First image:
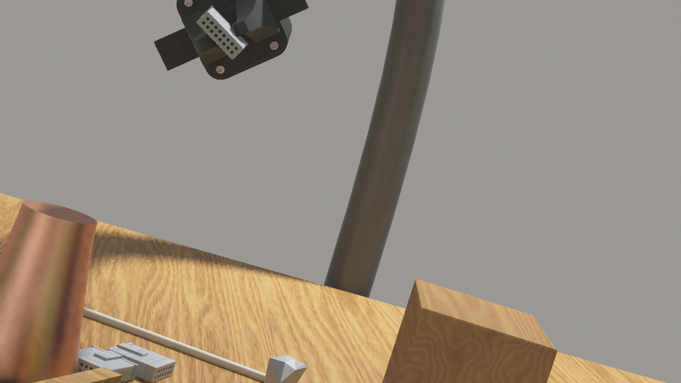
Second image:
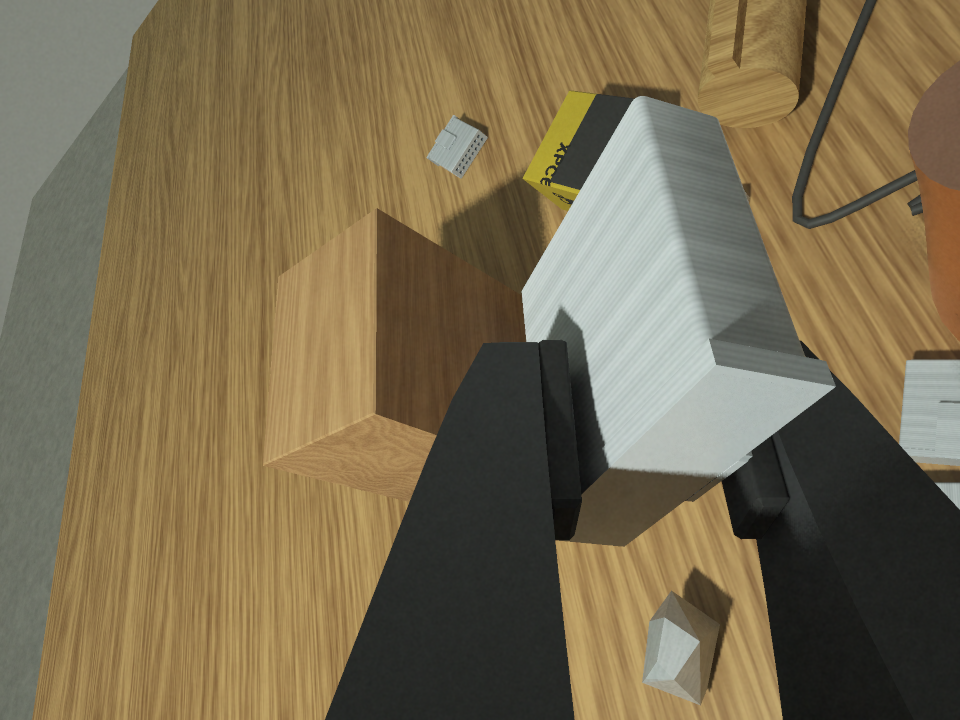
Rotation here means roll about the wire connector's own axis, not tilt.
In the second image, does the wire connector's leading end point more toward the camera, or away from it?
Away
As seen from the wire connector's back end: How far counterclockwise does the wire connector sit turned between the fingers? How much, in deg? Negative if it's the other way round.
-19
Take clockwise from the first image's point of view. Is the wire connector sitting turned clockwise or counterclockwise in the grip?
Counterclockwise
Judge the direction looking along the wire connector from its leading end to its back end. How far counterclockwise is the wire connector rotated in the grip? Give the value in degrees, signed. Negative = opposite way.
19
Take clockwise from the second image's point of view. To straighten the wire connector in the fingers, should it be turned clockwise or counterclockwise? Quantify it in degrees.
Counterclockwise, 19 degrees
